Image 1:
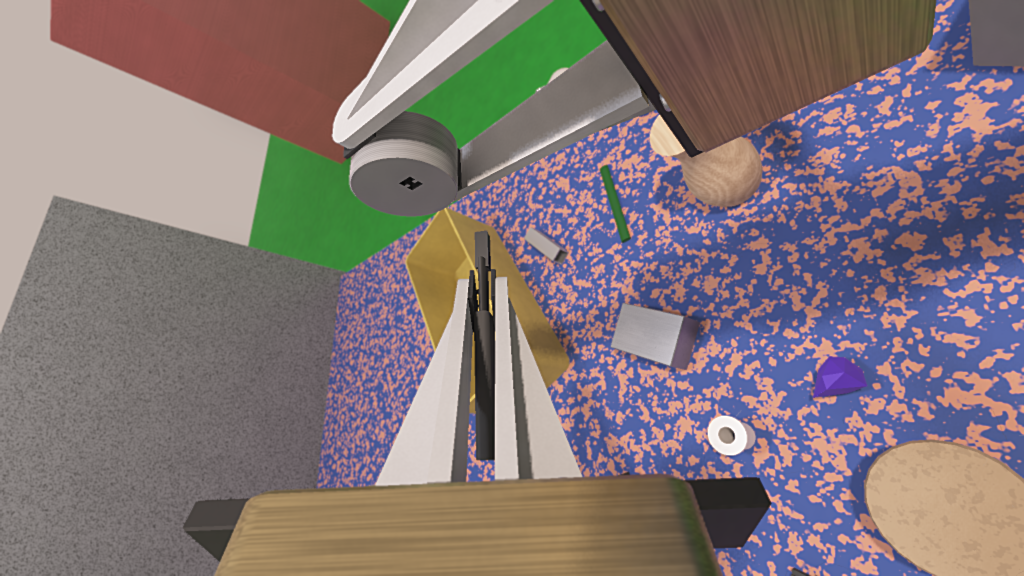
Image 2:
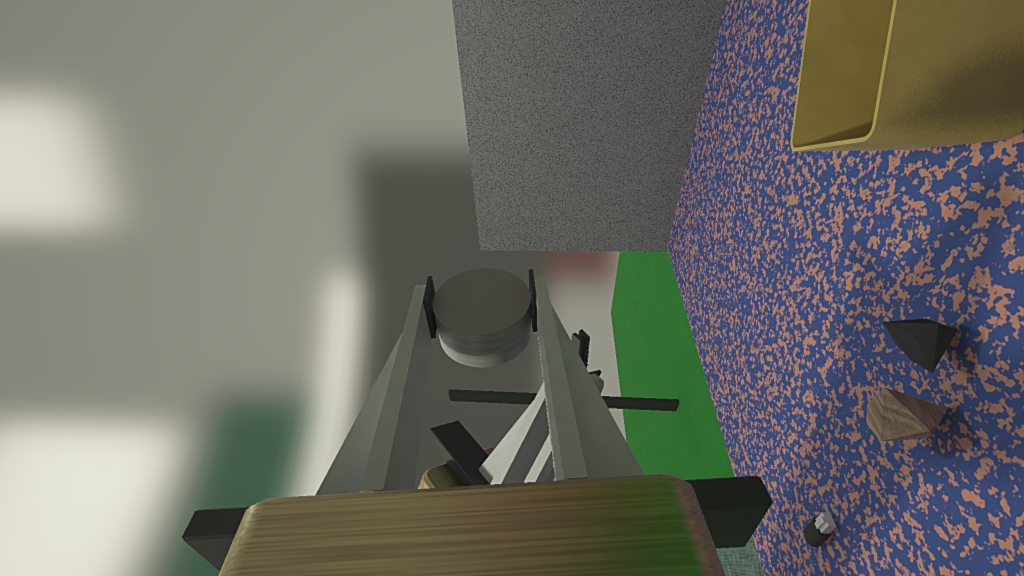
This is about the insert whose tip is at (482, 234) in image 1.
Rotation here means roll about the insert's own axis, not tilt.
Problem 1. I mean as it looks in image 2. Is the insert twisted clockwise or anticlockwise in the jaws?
clockwise

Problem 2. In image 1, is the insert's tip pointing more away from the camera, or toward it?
away
